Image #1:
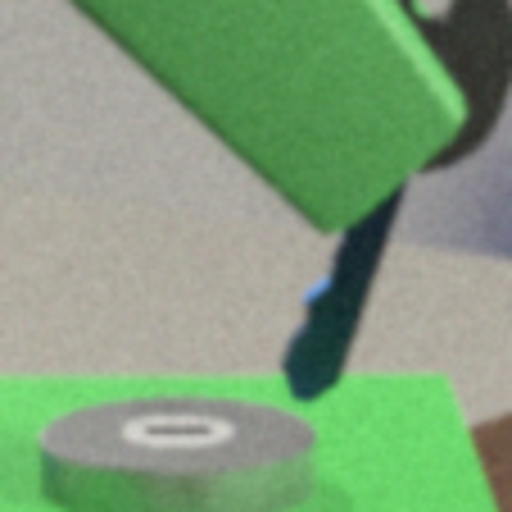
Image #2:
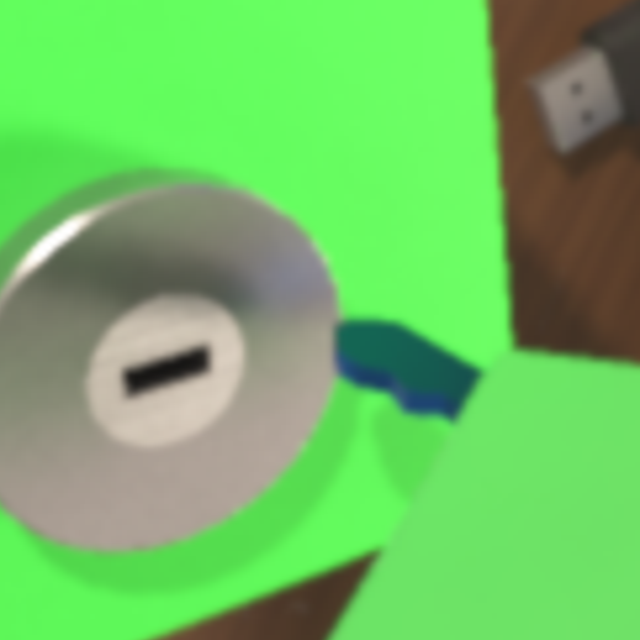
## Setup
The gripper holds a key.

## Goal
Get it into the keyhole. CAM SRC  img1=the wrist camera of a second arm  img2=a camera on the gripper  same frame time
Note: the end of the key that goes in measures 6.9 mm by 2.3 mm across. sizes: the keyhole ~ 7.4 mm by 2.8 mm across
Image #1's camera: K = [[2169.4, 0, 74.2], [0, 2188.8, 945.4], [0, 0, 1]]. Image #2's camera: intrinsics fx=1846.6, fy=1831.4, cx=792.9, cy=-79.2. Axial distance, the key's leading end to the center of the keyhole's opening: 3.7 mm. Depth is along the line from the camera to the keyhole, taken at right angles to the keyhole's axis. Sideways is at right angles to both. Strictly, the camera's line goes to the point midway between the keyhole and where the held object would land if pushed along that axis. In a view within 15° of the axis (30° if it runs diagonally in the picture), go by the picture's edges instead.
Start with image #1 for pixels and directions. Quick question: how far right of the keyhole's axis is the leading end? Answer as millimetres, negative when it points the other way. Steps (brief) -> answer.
Leading end at [300, 397], keyhole at [177, 430]
Gap along the axis ≈ 3.7 mm
Pushed straight in, it lands at [299, 429]
Its miss has a component of 121.8 px right
Scale that way ≈ 8.91 px/mm
Offset = 121.8 / 8.91 = 13.7 mm
Answer: 13.7
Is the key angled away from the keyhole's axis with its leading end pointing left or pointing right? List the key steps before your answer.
Leading end at [300, 397]
30 mm back along its center line: [388, 133]
If it were straight, that would be at [309, 109]
The difference has a component of 77.5 px right
At about 9.69 px/mm, that's 77.5 / 9.69 = 8.0 mm
Its rear end leans asin(8.0 / 30) = 15° that way, so its leading end points left
Answer: left
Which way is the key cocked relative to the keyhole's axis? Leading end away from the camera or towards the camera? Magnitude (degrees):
away, 11°
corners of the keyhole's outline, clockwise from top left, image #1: [145, 427], [210, 427], [210, 434], [144, 434]
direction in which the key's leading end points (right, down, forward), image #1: [-0.23, 0.74, 0.64]
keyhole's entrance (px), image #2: [167, 370]
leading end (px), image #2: [341, 333]
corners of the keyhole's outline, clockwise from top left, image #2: [120, 368], [209, 341], [212, 372], [124, 400]
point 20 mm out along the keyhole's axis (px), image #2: [266, 461]
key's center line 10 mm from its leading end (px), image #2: [423, 381]
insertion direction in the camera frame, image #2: [-0.62, -0.15, 0.77]
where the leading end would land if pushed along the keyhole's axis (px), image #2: [323, 319]
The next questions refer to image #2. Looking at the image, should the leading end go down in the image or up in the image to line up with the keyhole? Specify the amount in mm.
down, 10.9 mm
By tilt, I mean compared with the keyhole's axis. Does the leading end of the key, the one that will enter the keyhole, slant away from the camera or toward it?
toward
